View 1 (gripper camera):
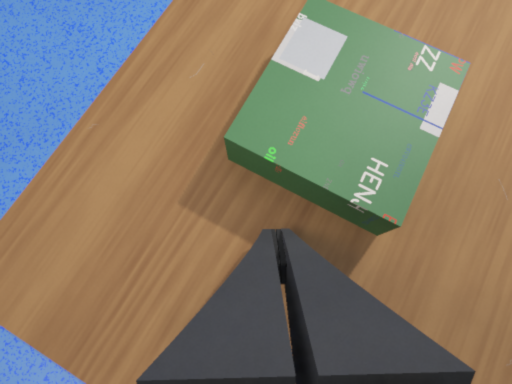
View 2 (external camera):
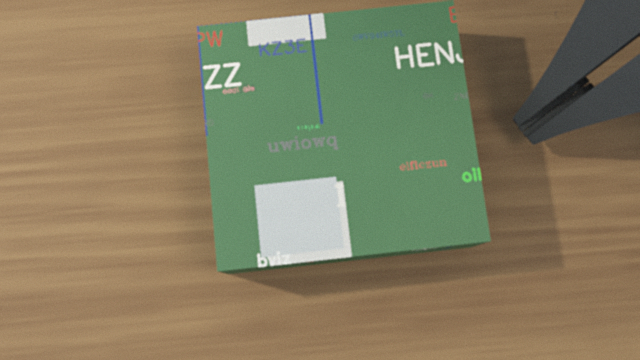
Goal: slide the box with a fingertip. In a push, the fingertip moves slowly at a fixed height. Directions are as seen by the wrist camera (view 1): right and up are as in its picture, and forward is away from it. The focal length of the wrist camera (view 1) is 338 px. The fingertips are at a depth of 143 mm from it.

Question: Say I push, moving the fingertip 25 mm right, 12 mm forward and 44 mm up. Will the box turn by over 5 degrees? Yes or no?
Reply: No

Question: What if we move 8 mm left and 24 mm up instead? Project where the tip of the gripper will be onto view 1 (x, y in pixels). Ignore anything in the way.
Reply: [257, 181]

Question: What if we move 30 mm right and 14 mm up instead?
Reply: [347, 204]
